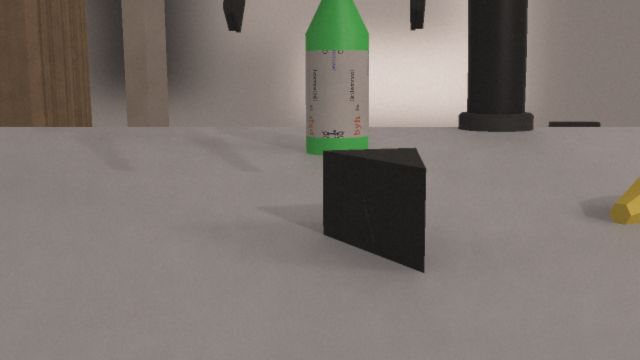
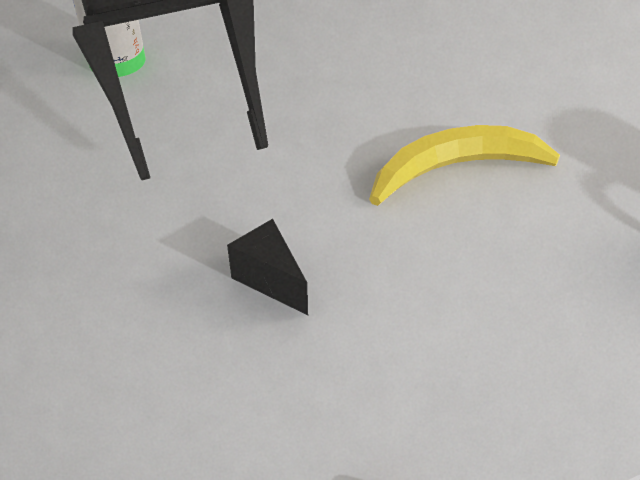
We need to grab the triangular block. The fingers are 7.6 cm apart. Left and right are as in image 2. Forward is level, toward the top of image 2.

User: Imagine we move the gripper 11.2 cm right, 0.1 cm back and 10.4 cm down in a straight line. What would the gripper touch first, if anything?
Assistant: The triangular block
